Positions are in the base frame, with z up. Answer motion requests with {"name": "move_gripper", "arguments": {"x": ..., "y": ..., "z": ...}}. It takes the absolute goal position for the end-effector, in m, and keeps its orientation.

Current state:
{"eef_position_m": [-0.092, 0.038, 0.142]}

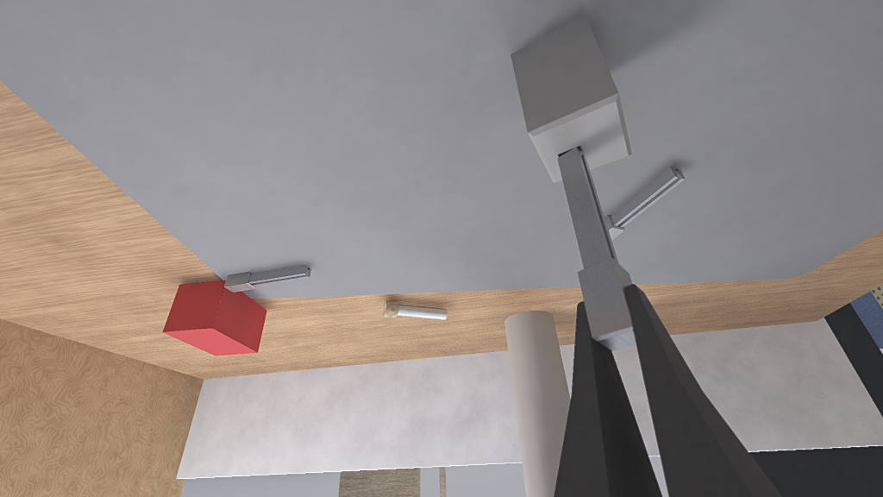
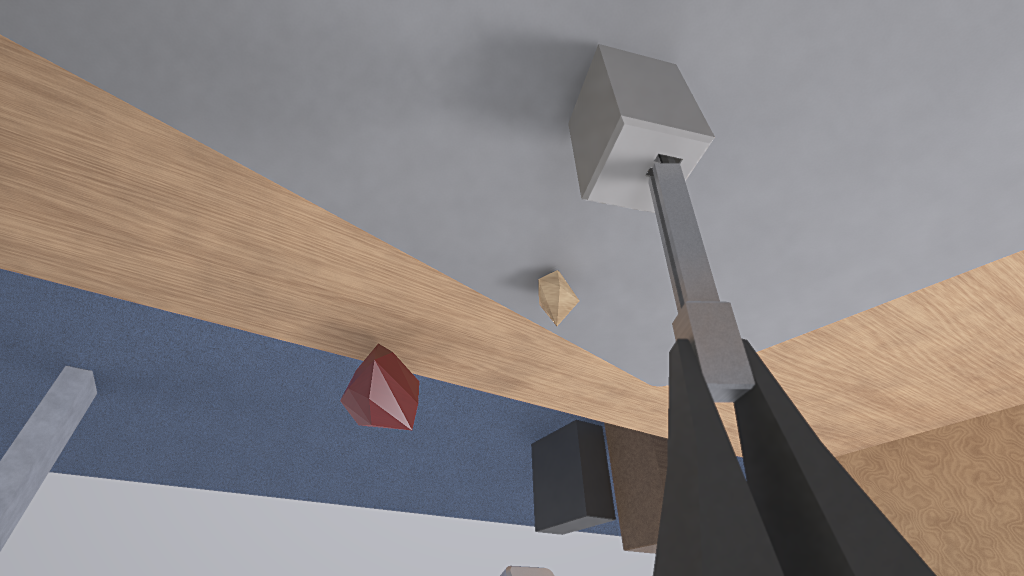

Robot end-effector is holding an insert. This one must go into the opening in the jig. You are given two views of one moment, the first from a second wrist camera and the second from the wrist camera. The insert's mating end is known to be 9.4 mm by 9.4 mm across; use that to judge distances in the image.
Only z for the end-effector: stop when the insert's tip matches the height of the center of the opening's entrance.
{"name": "move_gripper", "arguments": {"x": -0.092, "y": 0.038, "z": 0.140}}
